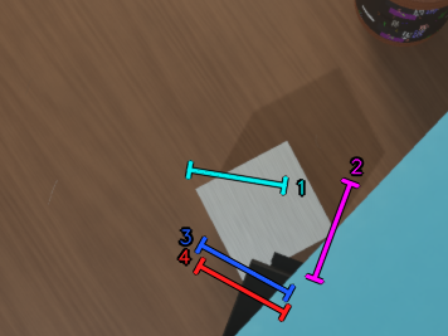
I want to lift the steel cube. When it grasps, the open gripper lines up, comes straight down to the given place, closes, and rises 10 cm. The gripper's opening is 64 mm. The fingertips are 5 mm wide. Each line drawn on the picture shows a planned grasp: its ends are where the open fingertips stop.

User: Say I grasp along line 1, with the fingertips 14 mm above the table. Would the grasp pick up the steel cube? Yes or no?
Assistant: No
